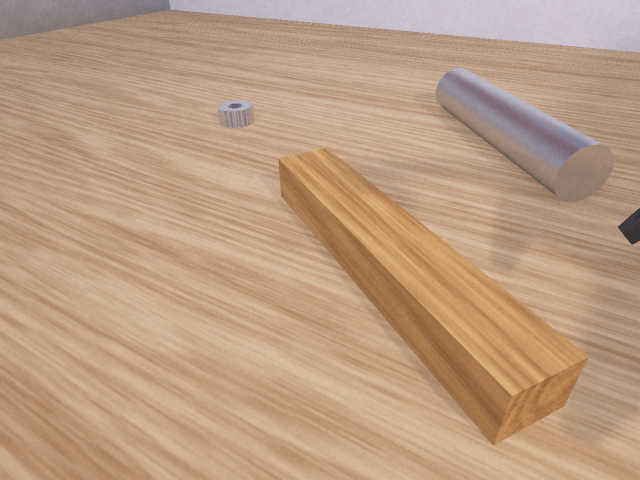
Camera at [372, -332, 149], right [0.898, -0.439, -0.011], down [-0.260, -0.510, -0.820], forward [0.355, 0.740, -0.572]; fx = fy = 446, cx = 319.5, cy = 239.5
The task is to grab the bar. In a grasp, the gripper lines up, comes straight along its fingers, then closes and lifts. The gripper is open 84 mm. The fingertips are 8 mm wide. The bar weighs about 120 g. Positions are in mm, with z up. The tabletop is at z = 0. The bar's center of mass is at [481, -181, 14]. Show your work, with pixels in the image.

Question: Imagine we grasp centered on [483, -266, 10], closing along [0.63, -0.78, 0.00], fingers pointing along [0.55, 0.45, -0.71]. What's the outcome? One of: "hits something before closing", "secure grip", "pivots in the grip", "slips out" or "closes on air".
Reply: Open fingertips: [401, 340] and [639, 416]
Their height above the table: 10 mm
Way in: clear.
The fingers overlap it by 29 mm from their tips.
They meet a corner or a slope.
That's too steep for friction to hold.
Answer: slips out
